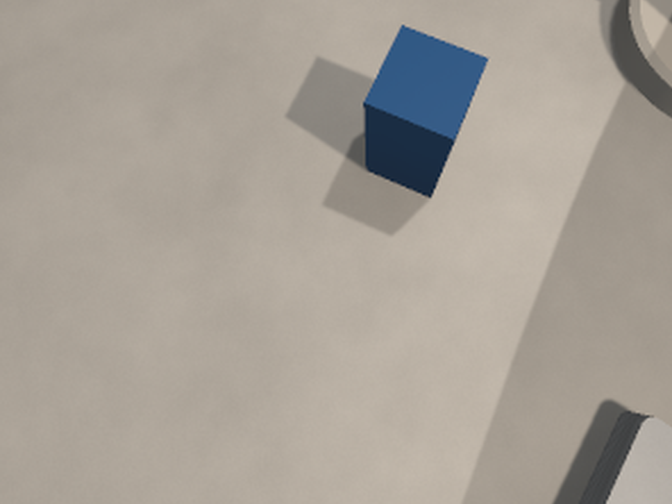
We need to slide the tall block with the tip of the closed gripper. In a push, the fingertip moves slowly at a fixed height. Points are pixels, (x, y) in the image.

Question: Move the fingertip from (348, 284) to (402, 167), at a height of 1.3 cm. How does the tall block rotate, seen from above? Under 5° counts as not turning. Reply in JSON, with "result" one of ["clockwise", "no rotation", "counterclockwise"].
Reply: {"result": "no rotation"}
